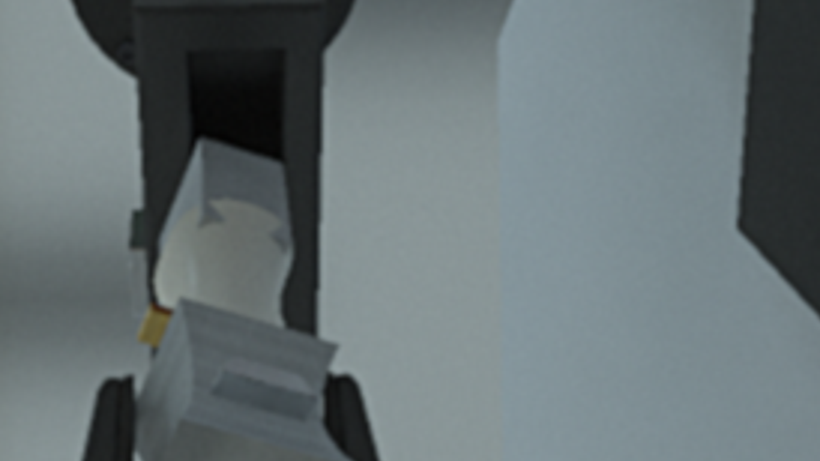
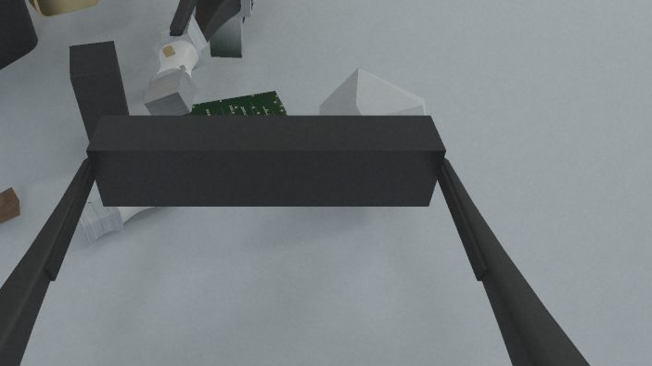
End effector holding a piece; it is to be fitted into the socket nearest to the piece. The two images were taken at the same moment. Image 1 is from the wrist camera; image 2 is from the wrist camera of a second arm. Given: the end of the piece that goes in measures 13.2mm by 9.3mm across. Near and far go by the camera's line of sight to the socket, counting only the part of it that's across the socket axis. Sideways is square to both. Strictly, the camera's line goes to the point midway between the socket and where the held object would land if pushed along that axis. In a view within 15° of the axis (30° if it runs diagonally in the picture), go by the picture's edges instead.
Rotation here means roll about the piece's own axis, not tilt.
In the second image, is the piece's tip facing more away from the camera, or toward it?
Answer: toward

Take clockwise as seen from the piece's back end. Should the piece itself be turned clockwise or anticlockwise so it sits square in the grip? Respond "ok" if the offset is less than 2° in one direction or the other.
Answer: anticlockwise
